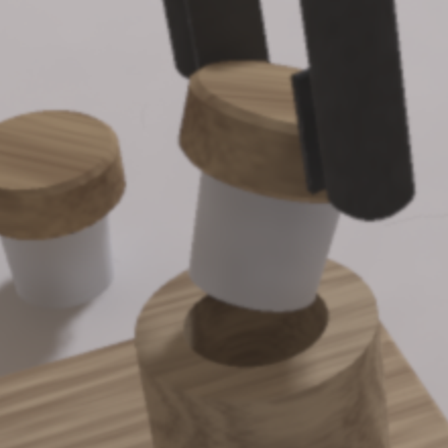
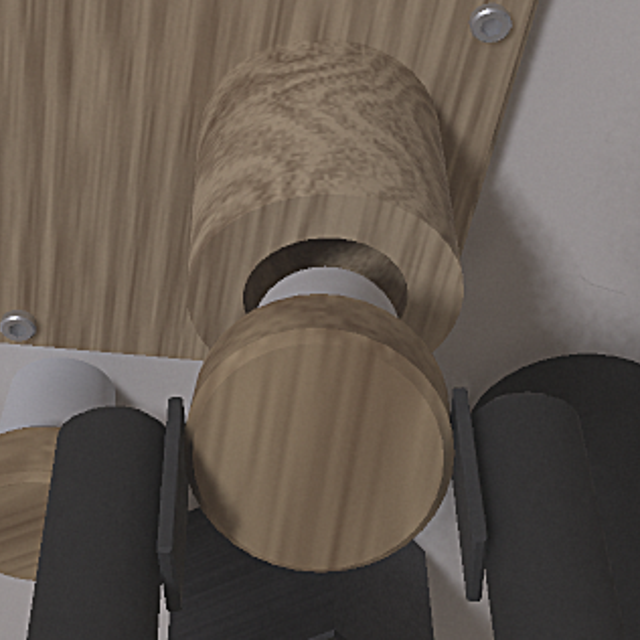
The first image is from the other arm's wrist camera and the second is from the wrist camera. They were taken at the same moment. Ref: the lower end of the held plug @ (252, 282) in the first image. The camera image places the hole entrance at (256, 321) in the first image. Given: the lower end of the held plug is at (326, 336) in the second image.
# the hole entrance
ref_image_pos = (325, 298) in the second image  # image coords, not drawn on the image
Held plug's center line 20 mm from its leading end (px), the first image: (284, 131)
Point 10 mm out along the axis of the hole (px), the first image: (247, 256)
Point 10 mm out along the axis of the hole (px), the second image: (328, 367)
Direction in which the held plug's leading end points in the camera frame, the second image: [0.03, -0.25, 0.97]
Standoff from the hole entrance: 5.8 mm
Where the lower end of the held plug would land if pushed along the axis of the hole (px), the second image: (324, 296)
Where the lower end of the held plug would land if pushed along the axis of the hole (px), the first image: (257, 320)
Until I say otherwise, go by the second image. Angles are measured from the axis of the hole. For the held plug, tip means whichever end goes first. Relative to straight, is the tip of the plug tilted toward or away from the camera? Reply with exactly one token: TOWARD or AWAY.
AWAY
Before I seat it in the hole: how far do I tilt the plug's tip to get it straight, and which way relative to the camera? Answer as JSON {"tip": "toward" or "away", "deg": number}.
{"tip": "toward", "deg": 22}
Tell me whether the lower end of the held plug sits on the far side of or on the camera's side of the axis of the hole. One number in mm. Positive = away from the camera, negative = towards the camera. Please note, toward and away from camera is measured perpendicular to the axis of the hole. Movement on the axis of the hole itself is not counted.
-0.3
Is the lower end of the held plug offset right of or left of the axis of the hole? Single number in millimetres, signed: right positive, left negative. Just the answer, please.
-0.1
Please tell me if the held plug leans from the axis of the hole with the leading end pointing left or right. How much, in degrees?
Right, 3°
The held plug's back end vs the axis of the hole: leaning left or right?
Left
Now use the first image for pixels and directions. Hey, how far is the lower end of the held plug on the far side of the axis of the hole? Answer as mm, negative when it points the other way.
0.2
